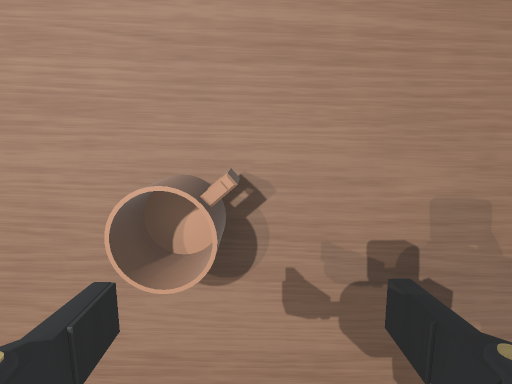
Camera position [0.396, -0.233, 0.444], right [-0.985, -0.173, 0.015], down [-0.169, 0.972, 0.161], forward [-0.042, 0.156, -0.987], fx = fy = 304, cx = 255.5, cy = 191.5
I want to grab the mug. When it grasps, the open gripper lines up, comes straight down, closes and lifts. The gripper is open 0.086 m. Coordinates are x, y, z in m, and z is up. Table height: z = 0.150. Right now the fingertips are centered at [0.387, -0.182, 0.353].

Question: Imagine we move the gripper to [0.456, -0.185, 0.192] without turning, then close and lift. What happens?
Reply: A finger hits the mug on the way in.

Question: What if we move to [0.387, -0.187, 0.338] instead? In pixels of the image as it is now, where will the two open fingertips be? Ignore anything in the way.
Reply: [137, 272] and [370, 269]

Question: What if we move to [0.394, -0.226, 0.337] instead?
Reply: [131, 164] and [377, 162]

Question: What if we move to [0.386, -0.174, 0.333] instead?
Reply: [140, 298] and [360, 295]

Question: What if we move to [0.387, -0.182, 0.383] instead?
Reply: [60, 378] and [443, 372]

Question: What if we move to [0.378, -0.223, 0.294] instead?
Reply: [197, 169] and [370, 168]

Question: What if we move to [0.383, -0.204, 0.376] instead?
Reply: [99, 277] and [462, 272]
